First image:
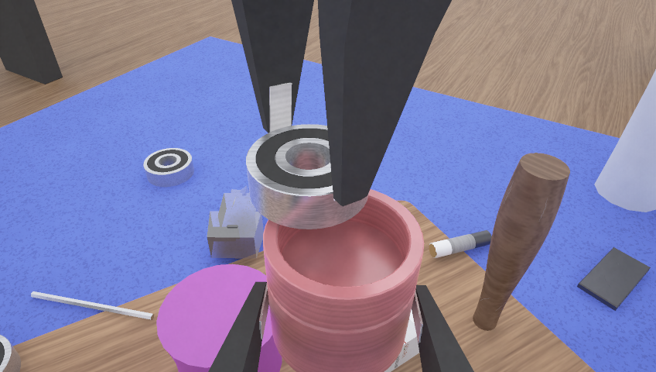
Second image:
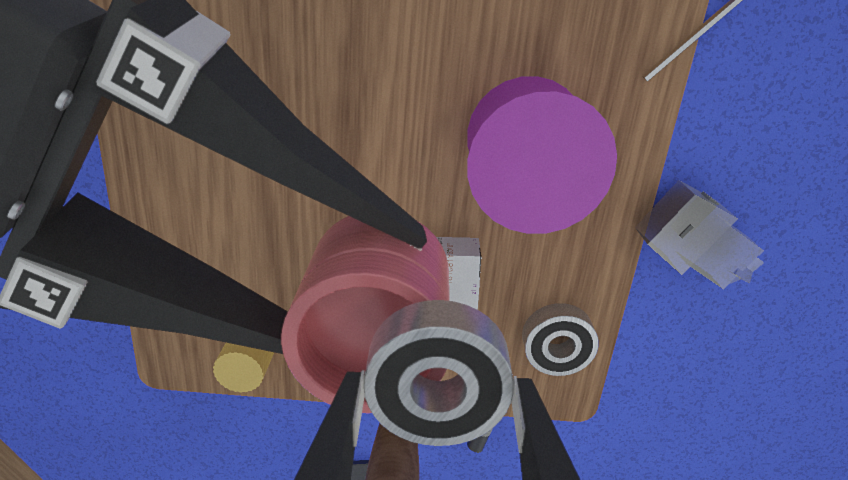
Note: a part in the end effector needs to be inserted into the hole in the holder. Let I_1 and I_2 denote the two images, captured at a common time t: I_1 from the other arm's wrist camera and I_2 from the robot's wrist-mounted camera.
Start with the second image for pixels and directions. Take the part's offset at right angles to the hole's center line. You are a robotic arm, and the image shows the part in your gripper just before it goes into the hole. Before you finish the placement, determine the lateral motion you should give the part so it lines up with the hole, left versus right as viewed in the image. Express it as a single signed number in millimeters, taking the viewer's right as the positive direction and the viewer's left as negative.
-20.4 mm
